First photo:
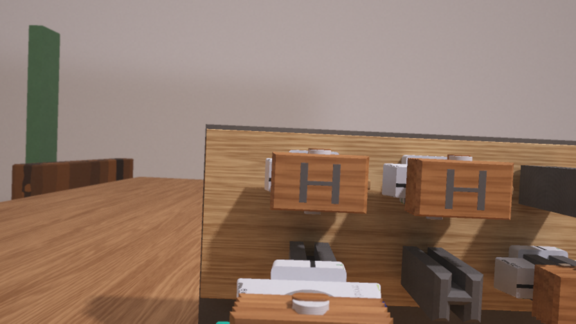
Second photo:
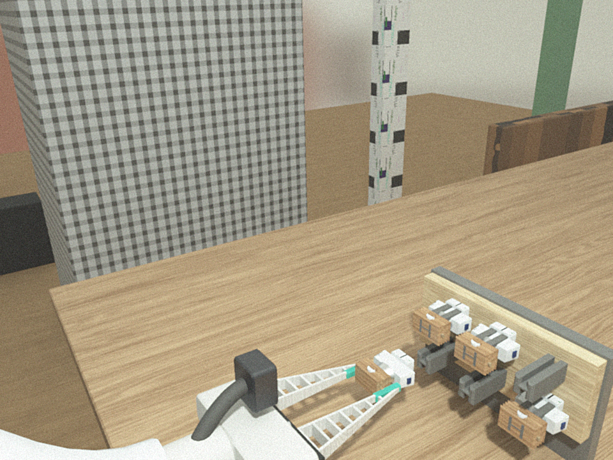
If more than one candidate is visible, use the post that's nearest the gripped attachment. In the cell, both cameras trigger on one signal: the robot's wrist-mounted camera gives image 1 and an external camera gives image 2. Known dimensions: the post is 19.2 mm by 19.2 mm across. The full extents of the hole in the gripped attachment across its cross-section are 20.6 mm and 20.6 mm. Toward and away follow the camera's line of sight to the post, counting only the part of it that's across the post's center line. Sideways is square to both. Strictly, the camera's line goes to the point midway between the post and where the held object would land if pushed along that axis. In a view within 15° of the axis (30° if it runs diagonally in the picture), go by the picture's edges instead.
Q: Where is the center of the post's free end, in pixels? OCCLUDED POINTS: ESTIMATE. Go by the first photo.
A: (314, 293)

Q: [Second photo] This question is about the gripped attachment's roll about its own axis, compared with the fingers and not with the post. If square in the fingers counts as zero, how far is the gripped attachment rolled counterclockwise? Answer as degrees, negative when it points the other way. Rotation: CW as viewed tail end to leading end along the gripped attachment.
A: 0

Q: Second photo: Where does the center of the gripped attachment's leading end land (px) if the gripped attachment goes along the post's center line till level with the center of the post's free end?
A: (419, 356)

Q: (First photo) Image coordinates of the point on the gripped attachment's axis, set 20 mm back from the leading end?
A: (308, 317)

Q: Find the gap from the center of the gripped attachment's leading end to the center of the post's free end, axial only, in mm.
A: 20.4 mm

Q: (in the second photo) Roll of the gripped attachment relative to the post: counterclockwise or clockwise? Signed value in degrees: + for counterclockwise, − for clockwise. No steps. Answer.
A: 1

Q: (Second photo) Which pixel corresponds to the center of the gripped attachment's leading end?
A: (405, 363)

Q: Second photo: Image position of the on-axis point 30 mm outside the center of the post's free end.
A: (401, 374)

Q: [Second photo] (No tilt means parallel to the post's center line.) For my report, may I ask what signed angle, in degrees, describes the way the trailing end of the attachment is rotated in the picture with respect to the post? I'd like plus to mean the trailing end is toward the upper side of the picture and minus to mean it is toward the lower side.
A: +2°

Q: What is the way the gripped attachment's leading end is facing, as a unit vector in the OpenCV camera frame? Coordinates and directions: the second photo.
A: [0.85, -0.21, 0.48]

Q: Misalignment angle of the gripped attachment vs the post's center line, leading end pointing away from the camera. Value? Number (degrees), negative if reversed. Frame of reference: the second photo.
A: -1

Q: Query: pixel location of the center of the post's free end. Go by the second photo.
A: (422, 363)

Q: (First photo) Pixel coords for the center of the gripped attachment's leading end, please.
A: (307, 295)

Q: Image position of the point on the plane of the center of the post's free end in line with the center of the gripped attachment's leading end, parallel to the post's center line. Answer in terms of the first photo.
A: (304, 278)

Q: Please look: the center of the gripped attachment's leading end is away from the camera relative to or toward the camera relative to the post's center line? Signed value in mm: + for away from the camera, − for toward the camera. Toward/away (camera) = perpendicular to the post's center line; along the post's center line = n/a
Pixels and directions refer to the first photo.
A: -6.6

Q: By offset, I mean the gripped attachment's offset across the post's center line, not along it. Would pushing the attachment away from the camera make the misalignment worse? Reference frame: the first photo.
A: No
